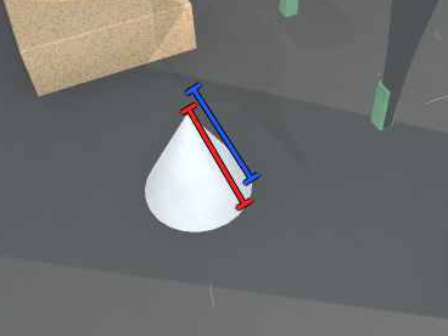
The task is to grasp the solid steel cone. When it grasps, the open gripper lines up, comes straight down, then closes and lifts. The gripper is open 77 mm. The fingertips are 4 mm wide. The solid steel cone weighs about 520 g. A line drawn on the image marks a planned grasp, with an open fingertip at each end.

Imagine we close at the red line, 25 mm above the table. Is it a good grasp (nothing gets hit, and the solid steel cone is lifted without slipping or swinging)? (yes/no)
no
